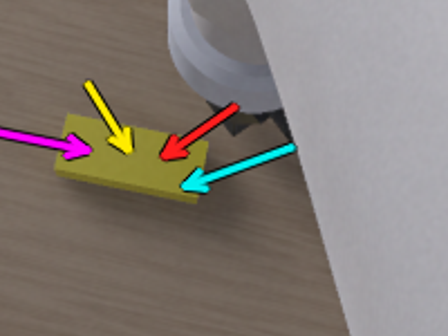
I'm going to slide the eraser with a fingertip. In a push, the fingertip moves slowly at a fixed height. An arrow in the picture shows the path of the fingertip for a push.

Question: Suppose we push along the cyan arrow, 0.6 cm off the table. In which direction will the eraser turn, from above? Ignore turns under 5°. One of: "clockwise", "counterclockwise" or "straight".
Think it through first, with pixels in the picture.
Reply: The push goes from (291, 147) to (185, 186).
In the picture, it goes mostly left.
The center of mass is at (132, 158).
The push's line passes below the center of mass.
Pushing left, below the center of mass, turns it clockwise.
Answer: clockwise
